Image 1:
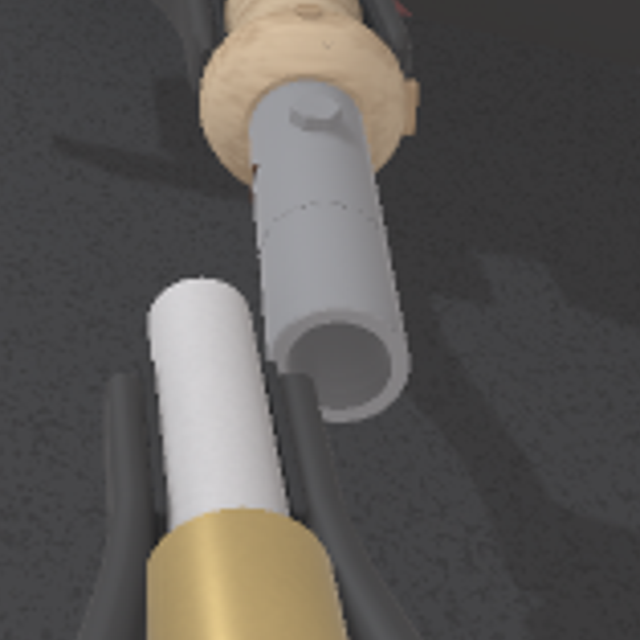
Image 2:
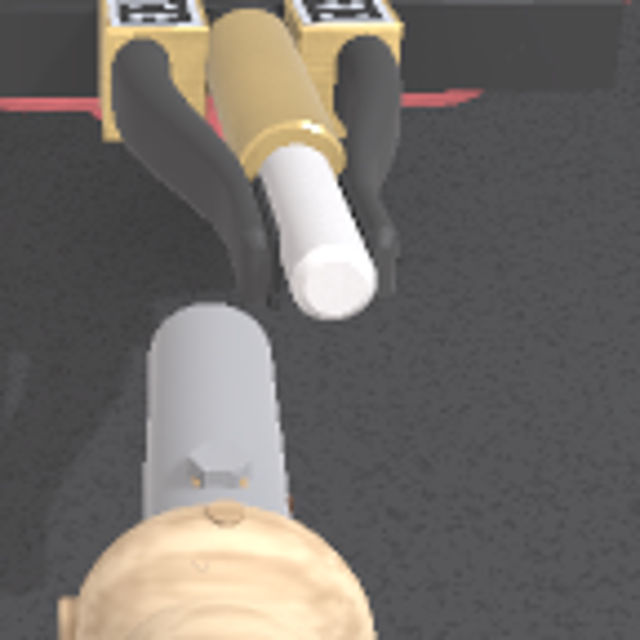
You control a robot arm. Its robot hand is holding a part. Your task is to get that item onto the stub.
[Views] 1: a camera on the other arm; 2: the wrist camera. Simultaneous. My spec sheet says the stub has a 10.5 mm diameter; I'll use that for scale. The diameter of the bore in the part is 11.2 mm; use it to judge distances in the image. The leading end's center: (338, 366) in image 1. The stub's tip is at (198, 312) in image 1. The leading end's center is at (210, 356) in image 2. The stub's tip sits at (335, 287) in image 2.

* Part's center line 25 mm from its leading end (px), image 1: (320, 231)
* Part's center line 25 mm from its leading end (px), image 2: (214, 466)
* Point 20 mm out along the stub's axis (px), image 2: (365, 368)
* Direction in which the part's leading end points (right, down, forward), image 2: [0.09, -0.34, 0.94]
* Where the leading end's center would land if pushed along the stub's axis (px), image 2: (208, 349)
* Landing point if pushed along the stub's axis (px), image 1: (341, 378)
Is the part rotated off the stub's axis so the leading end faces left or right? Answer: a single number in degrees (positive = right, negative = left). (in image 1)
-5
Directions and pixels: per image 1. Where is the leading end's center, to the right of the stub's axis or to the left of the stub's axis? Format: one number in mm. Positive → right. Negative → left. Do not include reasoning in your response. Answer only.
13
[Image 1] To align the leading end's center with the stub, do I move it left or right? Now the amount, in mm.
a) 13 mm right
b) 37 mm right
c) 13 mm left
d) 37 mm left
c
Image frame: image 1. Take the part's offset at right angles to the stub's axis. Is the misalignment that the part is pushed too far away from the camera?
Yes
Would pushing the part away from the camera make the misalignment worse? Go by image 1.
Yes
